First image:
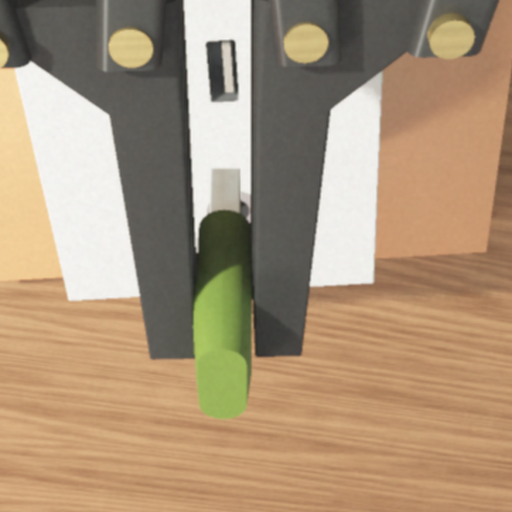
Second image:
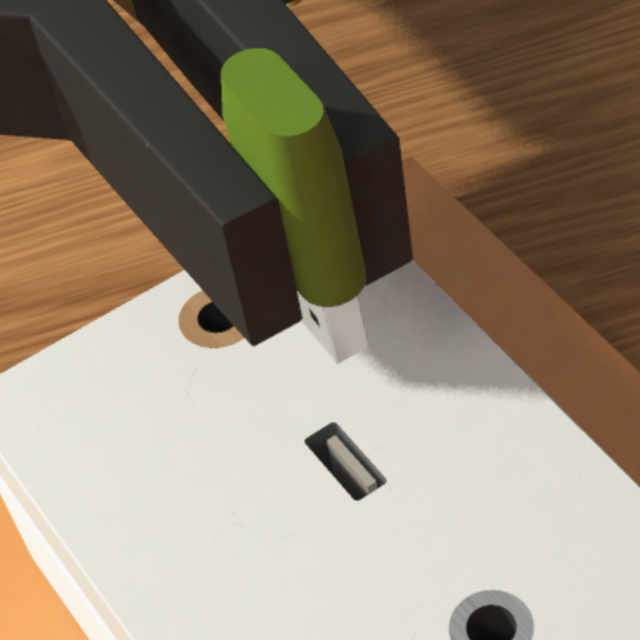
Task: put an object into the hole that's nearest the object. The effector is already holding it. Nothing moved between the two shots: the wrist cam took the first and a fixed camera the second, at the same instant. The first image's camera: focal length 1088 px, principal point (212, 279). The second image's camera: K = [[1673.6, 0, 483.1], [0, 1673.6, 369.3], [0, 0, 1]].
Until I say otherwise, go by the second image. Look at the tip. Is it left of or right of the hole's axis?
right
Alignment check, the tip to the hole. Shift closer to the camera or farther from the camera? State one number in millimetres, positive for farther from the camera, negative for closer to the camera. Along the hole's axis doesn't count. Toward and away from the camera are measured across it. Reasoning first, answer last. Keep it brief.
The second image: tip at (326, 324), hole at (345, 460)
The first image: tip at (226, 197), hole at (222, 71)
Let g be the gap along the axis, d the offset away from the second image's camera, and s the offset to the right in the second image
s ≈ 0.9 mm
In the second image it looks 16.1 mm out along the axis: 0.57 g + 0.82 d = 16.1
In the first image it looks 19.0 mm out along the axis: 0.55 g - 0.77 d + 0.33 s = 19.0
Solving: g = 31.2 mm, d = -2.0 mm
Final answer: 2.0
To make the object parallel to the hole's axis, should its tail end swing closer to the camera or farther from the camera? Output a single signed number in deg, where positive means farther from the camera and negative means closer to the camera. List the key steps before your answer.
If it were straight, the object would be seen about 40° from end-on
It's seen about 39° from end-on
Its tail end leans 40 - 39 = 1° closer to the camera, so its tip points farther from the camera
Final answer: 1
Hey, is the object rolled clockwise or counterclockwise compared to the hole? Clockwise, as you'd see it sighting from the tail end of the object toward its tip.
clockwise
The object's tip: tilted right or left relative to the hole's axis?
right
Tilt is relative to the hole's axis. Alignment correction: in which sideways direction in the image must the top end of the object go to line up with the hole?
Right
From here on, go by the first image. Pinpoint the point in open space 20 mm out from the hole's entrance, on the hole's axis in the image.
(224, 141)
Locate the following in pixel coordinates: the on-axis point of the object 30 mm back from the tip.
(223, 341)
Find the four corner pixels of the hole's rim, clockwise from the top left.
(204, 41), (235, 38), (239, 101), (210, 103)
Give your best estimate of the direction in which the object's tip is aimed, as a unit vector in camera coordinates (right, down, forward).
[0.02, -0.70, 0.72]
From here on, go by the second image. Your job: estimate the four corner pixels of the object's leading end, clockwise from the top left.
(284, 301), (316, 283), (369, 347), (337, 366)
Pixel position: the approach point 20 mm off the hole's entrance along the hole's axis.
(327, 369)
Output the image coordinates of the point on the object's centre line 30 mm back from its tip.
(284, 145)
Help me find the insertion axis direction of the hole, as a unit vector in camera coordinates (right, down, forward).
[0.04, 0.61, 0.79]
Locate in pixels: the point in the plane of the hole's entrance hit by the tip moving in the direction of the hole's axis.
(354, 472)
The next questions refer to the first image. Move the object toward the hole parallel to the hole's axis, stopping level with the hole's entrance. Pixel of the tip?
(223, 82)
